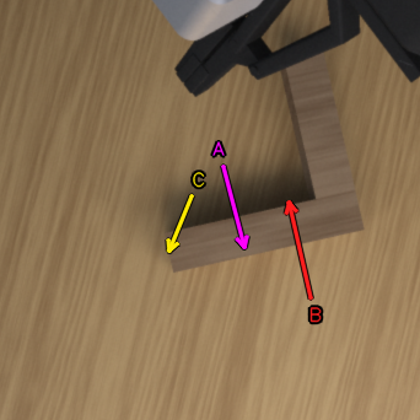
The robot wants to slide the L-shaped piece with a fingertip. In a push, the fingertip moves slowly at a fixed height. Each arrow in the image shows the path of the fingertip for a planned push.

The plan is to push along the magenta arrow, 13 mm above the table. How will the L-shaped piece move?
It slides, and turns counterclockwise by about 20° (seen from above).
